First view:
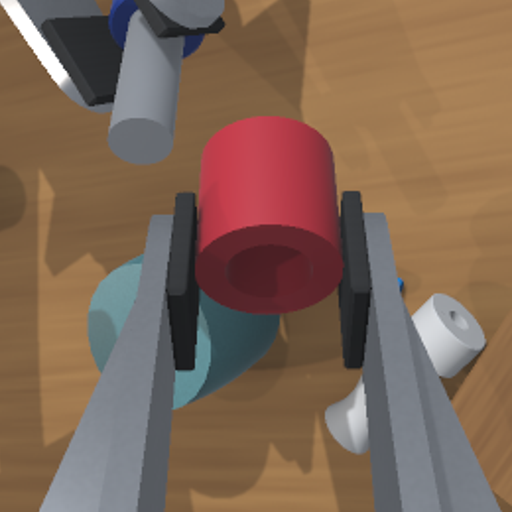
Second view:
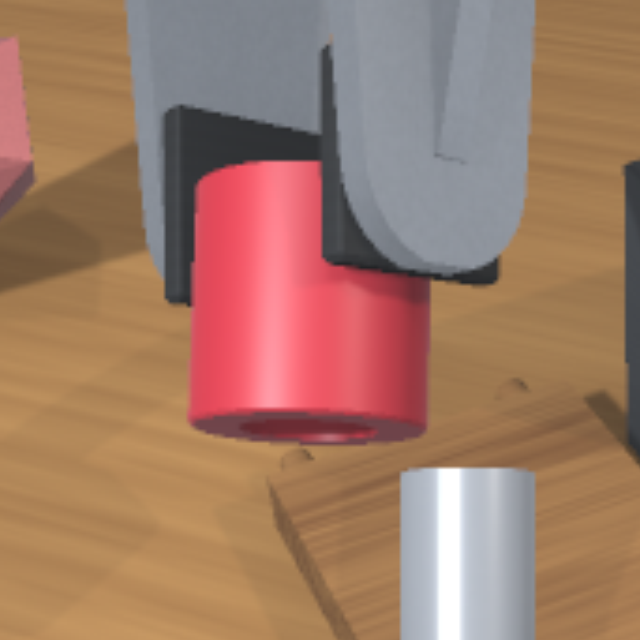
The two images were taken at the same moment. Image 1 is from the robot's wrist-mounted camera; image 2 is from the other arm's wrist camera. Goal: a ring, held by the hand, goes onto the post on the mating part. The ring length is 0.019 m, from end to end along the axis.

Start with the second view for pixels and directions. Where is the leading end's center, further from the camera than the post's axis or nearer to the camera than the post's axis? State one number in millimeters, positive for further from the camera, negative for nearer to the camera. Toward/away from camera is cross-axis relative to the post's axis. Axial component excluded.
14
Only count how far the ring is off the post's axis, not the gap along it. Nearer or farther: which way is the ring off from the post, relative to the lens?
Farther
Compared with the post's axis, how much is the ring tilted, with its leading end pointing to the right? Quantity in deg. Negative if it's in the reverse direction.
-1
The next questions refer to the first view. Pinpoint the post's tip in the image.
(140, 141)
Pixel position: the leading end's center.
(267, 162)
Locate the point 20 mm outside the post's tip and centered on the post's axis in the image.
(124, 248)
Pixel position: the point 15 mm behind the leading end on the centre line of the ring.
(268, 246)
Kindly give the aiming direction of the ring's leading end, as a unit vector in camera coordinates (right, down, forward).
[-0.04, -0.68, 0.74]
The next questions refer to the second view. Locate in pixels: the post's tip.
(467, 473)
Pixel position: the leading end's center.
(308, 429)
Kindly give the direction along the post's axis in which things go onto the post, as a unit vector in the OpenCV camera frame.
[0.00, 1.00, -0.09]
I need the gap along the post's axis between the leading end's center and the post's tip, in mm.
5 mm
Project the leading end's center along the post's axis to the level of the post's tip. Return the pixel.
(307, 489)
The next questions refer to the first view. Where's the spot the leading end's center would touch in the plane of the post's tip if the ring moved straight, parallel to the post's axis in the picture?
(267, 139)
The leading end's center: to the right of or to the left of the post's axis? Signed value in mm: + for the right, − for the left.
18
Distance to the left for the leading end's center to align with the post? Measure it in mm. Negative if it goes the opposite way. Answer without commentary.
18
